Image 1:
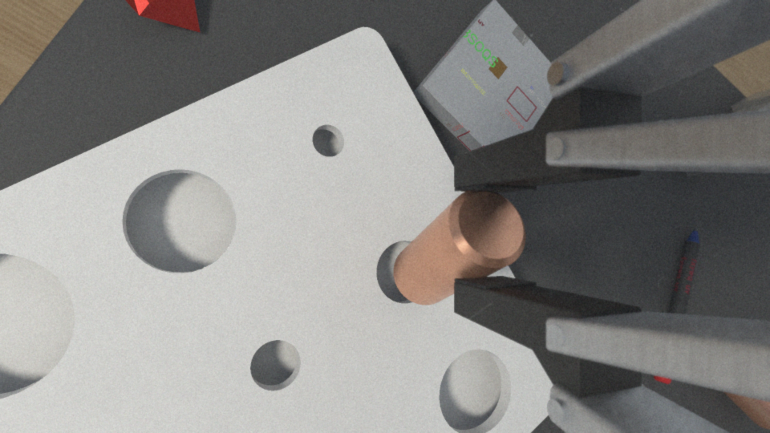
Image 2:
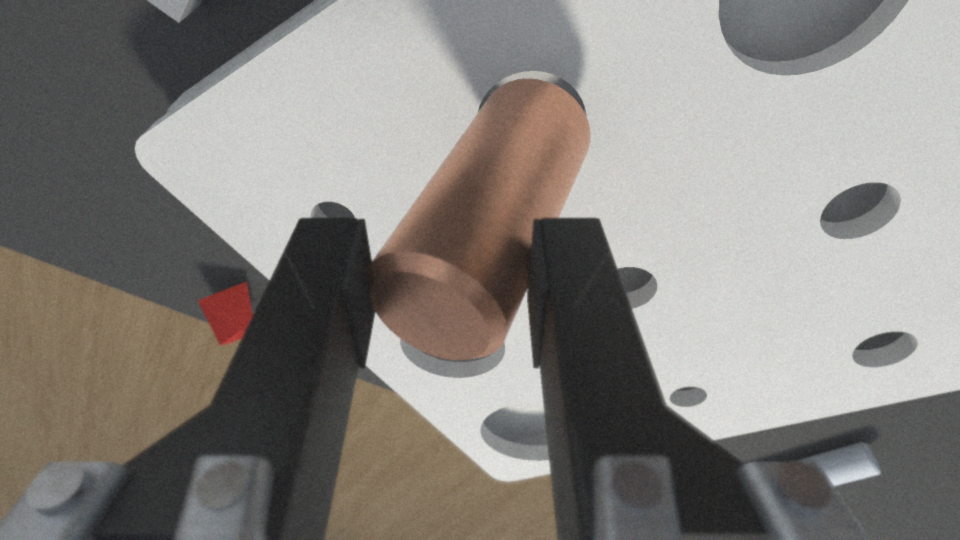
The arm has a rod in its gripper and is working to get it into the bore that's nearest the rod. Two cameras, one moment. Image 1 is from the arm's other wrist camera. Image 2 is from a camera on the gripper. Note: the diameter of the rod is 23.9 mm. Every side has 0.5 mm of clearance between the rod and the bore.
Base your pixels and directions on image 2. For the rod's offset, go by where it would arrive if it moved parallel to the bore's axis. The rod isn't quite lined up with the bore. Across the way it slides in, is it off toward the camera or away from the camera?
toward

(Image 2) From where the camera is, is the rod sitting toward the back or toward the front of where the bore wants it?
front

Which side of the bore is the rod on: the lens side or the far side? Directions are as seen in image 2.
the lens side

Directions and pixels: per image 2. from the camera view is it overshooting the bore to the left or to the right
to the right

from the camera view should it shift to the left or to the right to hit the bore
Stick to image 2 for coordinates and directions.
to the left

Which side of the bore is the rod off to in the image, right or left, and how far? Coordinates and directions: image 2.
Right, 1.4 mm

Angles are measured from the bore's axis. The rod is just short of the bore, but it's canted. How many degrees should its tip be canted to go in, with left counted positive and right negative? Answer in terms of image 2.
+18°

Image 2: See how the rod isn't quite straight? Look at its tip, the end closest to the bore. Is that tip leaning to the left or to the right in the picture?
Right

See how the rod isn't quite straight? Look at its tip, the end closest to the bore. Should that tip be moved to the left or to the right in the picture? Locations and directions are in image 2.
Left

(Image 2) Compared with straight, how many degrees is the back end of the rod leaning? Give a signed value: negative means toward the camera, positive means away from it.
+3°

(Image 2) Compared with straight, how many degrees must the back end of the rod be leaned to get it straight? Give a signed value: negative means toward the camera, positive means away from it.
-3°
